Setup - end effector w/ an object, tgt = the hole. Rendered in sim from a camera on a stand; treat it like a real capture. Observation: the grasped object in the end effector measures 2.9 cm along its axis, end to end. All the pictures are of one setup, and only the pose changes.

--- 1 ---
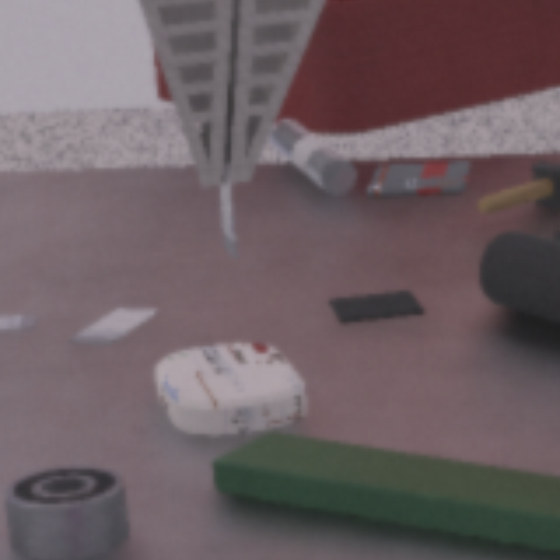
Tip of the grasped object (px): (231, 252)
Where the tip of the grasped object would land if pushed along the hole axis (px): (240, 355)
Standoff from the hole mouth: 25 mm

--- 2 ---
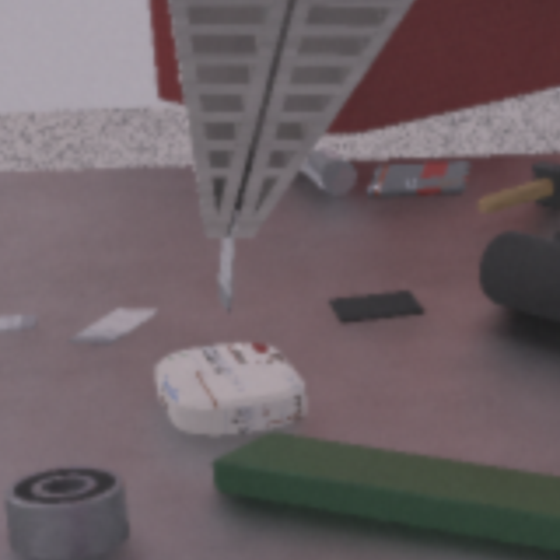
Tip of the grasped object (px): (224, 304)
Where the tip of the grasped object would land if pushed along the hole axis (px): (229, 357)
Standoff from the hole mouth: 13 mm
